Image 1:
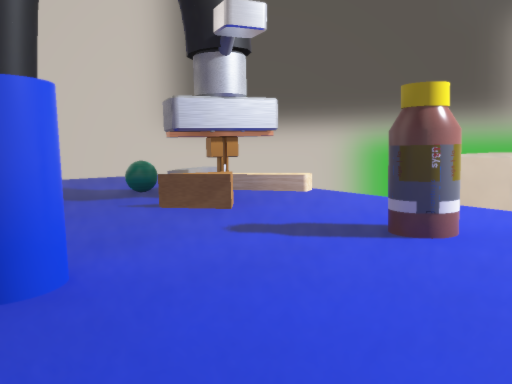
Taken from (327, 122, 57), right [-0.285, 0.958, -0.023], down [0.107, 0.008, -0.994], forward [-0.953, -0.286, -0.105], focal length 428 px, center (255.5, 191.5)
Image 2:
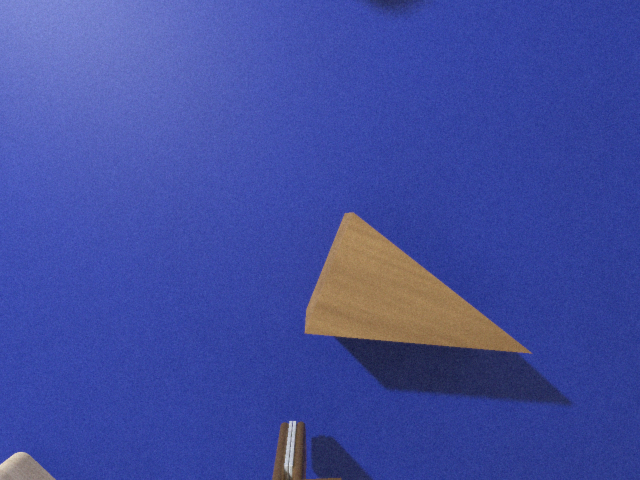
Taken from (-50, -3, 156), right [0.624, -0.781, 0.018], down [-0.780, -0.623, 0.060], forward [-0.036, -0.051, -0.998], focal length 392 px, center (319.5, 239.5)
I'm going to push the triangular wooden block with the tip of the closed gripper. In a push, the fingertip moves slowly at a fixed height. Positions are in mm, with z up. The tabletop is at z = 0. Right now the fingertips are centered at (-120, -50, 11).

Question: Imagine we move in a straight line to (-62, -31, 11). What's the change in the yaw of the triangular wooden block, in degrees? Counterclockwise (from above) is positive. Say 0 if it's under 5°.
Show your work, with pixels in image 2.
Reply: The push goes from (293, 439) to (352, 290).
In image 2, it goes mostly up.
The center of mass is at (387, 290).
The push's line passes left of the center of mass.
Pushing up, left of the center of mass, turns it clockwise.
Answer: -26
